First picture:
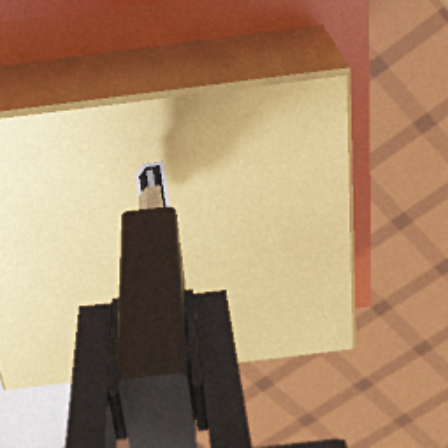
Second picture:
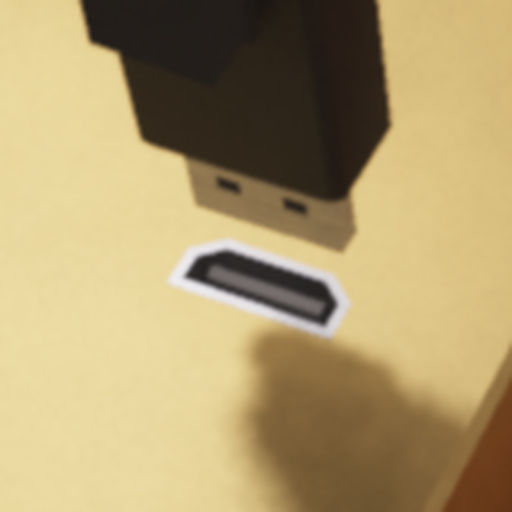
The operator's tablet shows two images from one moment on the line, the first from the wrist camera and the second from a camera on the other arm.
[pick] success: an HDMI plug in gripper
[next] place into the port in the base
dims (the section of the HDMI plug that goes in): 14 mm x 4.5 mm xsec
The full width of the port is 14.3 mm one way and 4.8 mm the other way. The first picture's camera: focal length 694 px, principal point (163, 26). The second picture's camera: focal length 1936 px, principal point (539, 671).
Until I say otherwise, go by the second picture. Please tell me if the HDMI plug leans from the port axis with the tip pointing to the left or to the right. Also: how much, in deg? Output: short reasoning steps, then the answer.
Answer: Tip at (281, 213)
10 mm back along its center line: (264, 125)
If it were straight, that would be at (268, 127)
The difference has a component of 3.3 px to the left
At about 12.56 px/mm, that's 3.3 / 12.56 = 0.3 mm
Its tail end leans asin(0.3 / 10) = 2° that way, so its tip points to the right
So: 2 degrees right
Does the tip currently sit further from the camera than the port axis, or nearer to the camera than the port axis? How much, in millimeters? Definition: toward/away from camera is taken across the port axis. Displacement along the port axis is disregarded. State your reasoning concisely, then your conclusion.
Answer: The second picture: tip at (281, 213), port at (264, 284)
The first picture: tip at (152, 214), port at (152, 194)
Let g be the gap along the axis, d the offset away from the second picture's camera, and s the offset to the right in the second picture
s ≈ 2.3 mm
In the second picture it looks 5.5 mm out along the axis: 0.65 g + 0.76 d - 0.01 s = 5.5
In the first picture it looks -0.2 mm across the axis (right is positive): -0.78 d - 0.62 s = -0.2
Solving: g = 10.3 mm, d = -1.6 mm
So: 1.6 mm nearer
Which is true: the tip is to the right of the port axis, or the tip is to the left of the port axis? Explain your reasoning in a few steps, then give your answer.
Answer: Tip at (281, 213), port at (264, 284)
Gap along the axis ≈ 10.4 mm
Pushed straight in, it lands at (292, 294)
Its miss has a component of 26.1 px to the right
Scale that way ≈ 11.25 px/mm
Offset = 26.1 / 11.25 = 2.3 mm
So: Right
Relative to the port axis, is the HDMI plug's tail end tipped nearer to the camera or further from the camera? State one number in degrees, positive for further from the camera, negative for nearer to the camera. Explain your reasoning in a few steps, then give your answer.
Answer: If it were straight, the HDMI plug would be seen about 42° from end-on
It's seen about 44° from end-on
Its tail end leans 44 - 42 = 2° further from the camera, so its tip points nearer to the camera
So: 2
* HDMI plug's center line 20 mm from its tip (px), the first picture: (155, 290)
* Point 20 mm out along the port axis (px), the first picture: (155, 258)
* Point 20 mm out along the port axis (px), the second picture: (237, 119)
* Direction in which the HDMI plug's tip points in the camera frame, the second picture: [0.02, 0.50, 0.87]
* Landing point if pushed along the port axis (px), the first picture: (151, 183)
